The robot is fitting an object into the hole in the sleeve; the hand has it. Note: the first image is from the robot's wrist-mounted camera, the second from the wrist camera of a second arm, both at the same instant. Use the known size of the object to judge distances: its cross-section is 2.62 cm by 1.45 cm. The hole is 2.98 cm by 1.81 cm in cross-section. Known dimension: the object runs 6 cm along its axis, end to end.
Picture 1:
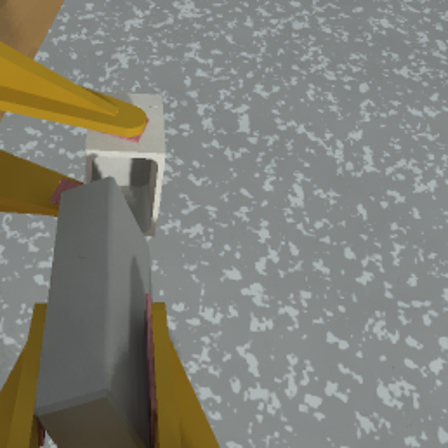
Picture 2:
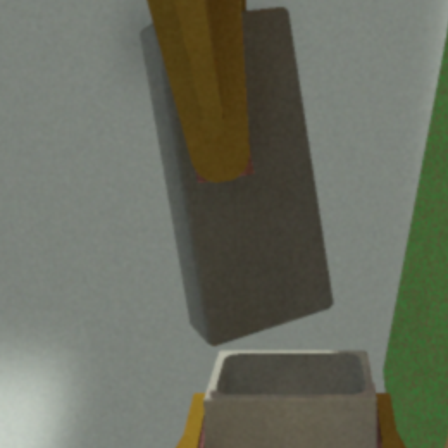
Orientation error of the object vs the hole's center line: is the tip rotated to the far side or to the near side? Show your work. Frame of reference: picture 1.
If it were straight, the object would be seen about 49° from end-on
It's seen about 40° from end-on
Its back end leans 49 - 40 = 9° to the near side, so its tip points to the far side
So: Far side
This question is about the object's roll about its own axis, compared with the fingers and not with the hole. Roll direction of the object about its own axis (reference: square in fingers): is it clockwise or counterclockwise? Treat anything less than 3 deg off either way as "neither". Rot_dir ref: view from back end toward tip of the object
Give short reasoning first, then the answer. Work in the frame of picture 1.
Across its tip, its midline runs from (83, 227) to (129, 212)
Square in the fingers, that would run from (81, 220) to (130, 220)
So it's rolled about 22° counterclockwise
So: Counterclockwise
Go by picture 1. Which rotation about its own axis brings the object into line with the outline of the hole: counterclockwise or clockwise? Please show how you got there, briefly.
Across its tip, its midline runs from (83, 227) to (129, 212)
Matched to the hole, that would run from (81, 219) to (130, 221)
So it's rolled about 25° counterclockwise
So: Clockwise
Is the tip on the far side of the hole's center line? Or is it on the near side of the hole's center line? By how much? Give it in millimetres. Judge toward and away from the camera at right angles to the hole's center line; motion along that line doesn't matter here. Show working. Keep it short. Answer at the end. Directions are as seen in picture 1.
Picture 1: tip at (106, 220), hole at (122, 196)
Picture 2: tip at (262, 317), hole at (291, 372)
Let g be the gap along the axis, d the offset away from picture 1's camera, and s the offset to the right in picture 1
s ≈ -4.1 mm
In picture 1 it looks 5.9 mm out along the axis: 0.73 g + 0.68 d + 0.01 s = 5.9
In picture 2 it looks -5.8 mm across the axis (right is positive): 1.0 d = -5.8
Solving: g = 13.5 mm, d = -5.8 mm
So: 5.8 mm to the near side
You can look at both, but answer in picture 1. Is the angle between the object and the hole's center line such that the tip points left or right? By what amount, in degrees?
0 deg
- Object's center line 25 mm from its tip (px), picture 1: (104, 295)
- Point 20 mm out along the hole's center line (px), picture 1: (121, 256)
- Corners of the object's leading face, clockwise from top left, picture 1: (64, 192), (110, 176), (146, 246), (102, 260)
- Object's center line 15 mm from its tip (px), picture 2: (250, 244)
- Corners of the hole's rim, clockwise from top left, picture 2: (225, 353), (360, 353), (367, 394), (213, 394)
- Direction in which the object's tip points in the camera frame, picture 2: [0.15, 0.98, 0.09]
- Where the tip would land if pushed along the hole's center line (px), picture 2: (262, 382)
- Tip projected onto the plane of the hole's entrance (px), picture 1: (107, 181)
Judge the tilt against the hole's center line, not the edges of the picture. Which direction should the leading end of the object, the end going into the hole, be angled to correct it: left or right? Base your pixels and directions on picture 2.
left
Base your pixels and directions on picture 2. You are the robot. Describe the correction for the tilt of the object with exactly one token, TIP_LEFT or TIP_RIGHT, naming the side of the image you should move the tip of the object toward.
TIP_LEFT
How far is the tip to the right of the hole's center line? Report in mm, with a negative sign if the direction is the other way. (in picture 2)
-5.9
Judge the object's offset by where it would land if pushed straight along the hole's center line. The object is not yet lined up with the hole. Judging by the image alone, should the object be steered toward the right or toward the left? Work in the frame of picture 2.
Toward the right
